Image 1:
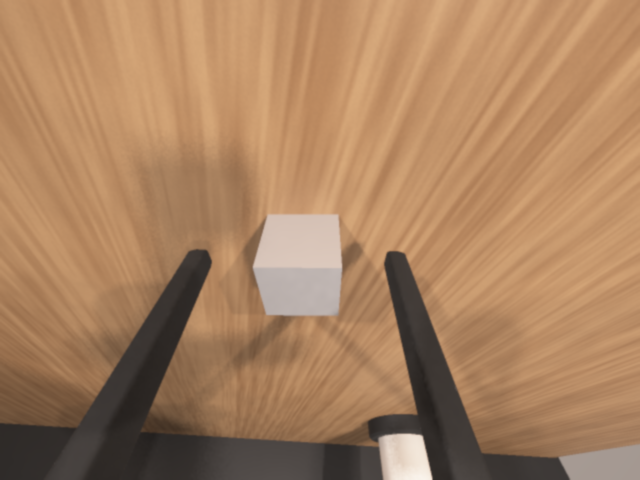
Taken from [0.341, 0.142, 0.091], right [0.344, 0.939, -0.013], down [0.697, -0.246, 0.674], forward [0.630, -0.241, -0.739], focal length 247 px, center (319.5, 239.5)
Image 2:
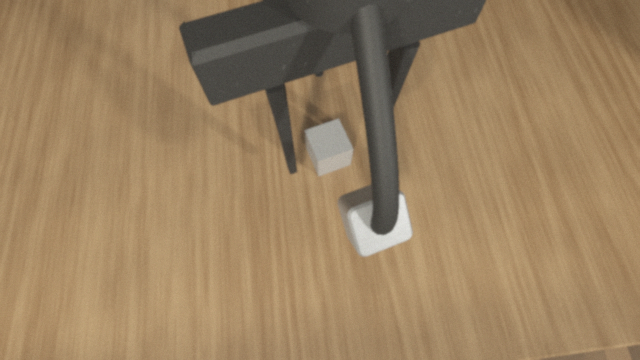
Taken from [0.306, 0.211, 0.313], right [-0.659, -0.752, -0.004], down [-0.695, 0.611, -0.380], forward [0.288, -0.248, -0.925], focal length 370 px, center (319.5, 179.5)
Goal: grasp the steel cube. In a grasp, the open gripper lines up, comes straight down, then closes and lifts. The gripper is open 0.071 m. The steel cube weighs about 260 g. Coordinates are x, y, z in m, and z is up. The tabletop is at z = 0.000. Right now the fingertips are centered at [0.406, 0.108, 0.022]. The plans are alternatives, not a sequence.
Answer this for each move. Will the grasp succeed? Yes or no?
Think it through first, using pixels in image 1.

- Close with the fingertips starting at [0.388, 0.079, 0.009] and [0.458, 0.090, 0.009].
Open fingertips: [221, 223] and [306, 306]
Their height above the table: 0.009 m
Way in: clear.
The fingers overlap it by 0.023 m from their tips.
They meet a corner or a slope.
That's too steep for friction to hold.
Answer: No

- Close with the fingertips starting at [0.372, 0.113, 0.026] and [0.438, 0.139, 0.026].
Open fingertips: [267, 189] and [390, 295]
Their height above the table: 0.026 m
Way in: clear.
The fingers overlap it by 0.006 m from their tips.
They meet a corner or a slope.
That's too steep for friction to hold.
Answer: No

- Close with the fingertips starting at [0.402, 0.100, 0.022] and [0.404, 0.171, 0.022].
Open fingertips: [275, 255] and [466, 210]
Their height above the table: 0.022 m
Way in: a finger hits the steel cube at [267, 270].
Answer: No

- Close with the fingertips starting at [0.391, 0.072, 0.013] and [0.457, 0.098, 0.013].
Open fingertips: [208, 240] and [318, 309]
Their height above the table: 0.013 m
Way in: clear.
The fingers overlap it by 0.019 m from their tips.
They only catch its edge, so the first finger pushes it aside.
Answer: No

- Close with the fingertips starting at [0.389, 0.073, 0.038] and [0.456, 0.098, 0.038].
Open fingertips: [182, 282] and [317, 351]
Their height above the table: 0.038 m
Way in: clear.
Between the pads: nothing. They close 0.006 m short of it.
Answer: No

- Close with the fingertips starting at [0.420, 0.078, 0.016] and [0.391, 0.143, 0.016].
Open fingertips: [254, 282] and [373, 195]
Their height above the table: 0.016 m
Way in: clear.
The fingers overlap it by 0.016 m from their tips.
They meet a corner or a slope.
That's too steep for friction to hold.
Answer: No
